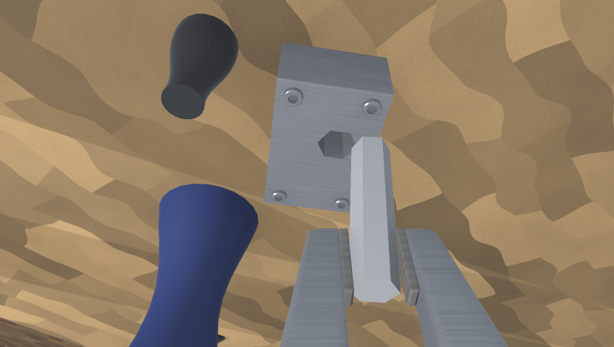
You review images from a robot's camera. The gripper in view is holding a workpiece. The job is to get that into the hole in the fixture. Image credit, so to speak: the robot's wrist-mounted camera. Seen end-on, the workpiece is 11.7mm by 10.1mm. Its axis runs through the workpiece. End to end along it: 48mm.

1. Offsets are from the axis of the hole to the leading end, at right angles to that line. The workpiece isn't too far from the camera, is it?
No, it isn't.
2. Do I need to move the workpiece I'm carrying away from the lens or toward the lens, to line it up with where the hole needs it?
I need to move it away from the lens.
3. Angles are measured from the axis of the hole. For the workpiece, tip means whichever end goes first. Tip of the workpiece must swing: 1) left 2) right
1
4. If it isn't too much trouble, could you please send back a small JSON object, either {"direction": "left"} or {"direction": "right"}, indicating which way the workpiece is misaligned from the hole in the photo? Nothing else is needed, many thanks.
{"direction": "right"}
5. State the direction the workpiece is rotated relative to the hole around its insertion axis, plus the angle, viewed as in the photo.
counterclockwise, 9°
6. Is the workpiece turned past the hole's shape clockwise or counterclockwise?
counterclockwise
